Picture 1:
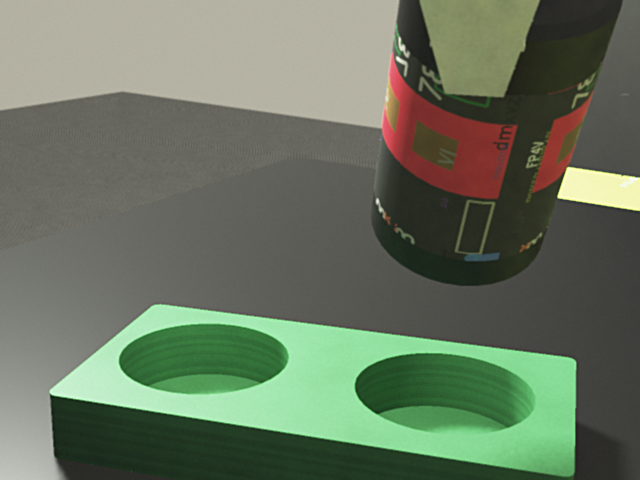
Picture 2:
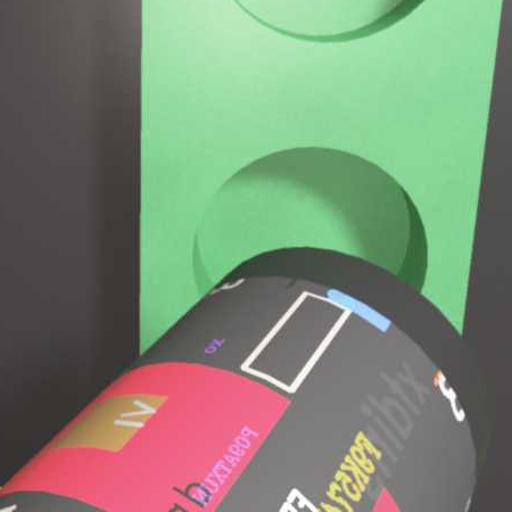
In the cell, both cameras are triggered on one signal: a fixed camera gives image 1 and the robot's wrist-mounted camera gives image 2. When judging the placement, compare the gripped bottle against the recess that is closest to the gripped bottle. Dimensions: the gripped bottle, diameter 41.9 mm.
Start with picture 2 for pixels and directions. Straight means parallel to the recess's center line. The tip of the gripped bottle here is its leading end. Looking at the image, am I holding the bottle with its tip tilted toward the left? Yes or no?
No
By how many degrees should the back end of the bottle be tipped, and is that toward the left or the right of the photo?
29°, toward the right.
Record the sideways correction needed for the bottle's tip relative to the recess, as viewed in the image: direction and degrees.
Left, 29°
